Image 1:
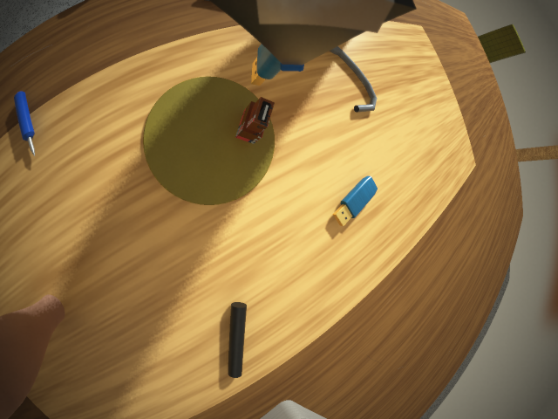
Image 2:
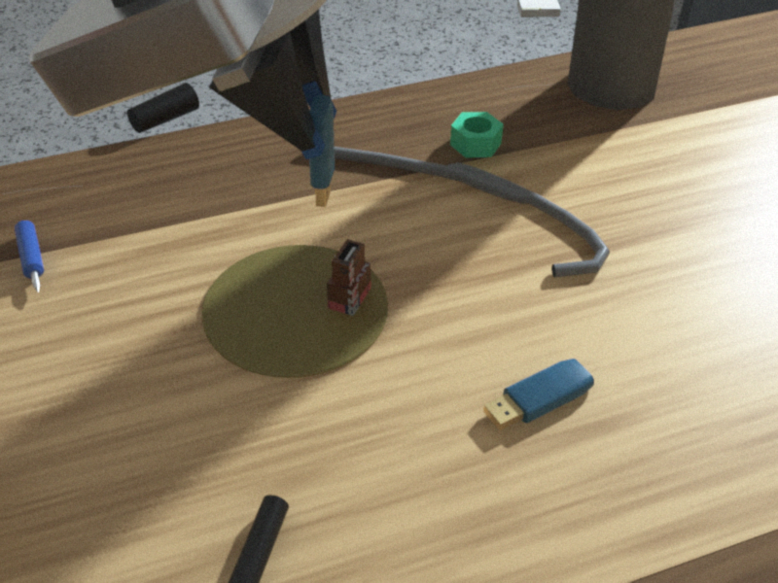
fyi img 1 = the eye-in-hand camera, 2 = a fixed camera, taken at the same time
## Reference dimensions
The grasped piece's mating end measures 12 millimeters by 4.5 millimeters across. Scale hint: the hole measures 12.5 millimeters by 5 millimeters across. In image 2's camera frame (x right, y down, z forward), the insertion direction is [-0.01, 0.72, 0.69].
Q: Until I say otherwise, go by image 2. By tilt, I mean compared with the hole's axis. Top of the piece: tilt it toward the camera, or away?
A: Away

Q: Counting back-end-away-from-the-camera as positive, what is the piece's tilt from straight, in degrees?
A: -2 degrees

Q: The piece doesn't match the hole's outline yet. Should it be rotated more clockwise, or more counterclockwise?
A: It should be rotated more clockwise.

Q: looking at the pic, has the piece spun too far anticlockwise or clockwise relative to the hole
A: anticlockwise

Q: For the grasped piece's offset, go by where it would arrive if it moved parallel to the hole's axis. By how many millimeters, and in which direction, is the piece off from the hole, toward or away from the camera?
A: 12.1 mm away from the camera

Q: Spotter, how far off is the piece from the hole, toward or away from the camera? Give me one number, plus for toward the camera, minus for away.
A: -12.1 mm

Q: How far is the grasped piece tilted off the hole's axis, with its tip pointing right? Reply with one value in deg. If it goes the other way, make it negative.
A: -1
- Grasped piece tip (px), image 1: (256, 74)
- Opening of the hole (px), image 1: (264, 111)
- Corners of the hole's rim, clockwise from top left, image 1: (263, 100), (271, 103), (265, 122), (257, 119)
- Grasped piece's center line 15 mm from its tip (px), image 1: (268, 58)
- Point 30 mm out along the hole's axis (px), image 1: (288, 88)
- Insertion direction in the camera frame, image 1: [-0.41, -0.02, 0.91]
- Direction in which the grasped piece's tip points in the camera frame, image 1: [-0.42, -0.04, 0.90]
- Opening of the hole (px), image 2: (348, 251)
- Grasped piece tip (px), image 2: (323, 198)
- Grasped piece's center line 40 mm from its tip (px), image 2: (320, 122)
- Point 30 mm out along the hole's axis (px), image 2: (346, 198)
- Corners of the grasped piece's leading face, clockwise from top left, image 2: (321, 189), (331, 190), (325, 207), (315, 206)
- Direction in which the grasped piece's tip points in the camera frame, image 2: [-0.02, 0.70, 0.71]
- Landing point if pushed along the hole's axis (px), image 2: (325, 235)
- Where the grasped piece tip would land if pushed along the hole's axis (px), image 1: (243, 92)
